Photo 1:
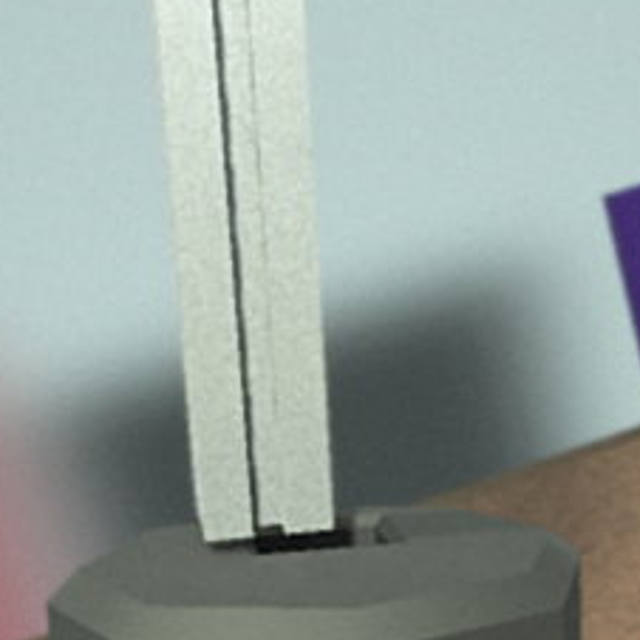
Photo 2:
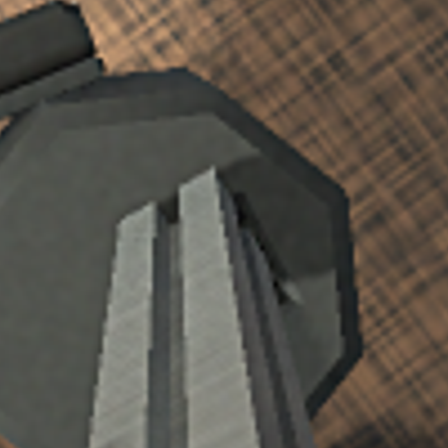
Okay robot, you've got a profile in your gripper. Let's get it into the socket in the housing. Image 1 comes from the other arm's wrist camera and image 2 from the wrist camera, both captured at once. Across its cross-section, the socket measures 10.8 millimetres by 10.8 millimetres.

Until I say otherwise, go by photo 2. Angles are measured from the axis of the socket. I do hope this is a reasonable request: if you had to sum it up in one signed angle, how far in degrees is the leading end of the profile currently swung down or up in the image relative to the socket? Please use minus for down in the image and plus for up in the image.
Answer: +2°
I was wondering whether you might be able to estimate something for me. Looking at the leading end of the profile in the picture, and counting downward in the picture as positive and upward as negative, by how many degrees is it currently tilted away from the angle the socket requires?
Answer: -2°
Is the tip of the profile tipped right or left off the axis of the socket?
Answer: Right
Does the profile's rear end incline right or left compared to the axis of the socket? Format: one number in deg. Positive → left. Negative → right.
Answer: 5
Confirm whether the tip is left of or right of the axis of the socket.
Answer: Left
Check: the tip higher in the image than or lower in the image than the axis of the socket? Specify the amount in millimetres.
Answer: 4.0 mm higher
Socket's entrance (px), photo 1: (320, 533)
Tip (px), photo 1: (262, 517)
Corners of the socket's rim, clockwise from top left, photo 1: (249, 526), (374, 516), (397, 541), (260, 552)
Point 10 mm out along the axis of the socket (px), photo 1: (313, 411)
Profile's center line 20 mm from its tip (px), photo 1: (243, 265)
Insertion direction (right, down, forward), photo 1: [0.05, 0.97, 0.24]
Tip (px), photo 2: (193, 240)
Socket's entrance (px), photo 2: (215, 280)
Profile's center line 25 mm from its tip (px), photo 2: (197, 292)
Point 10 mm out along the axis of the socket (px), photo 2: (227, 297)
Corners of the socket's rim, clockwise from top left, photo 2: (138, 258), (238, 202), (292, 301), (193, 356)
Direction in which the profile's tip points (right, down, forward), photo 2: [-0.03, -0.18, 0.98]
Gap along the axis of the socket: 1.7 mm
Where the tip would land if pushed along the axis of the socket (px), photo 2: (192, 237)
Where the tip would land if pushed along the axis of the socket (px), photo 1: (264, 538)
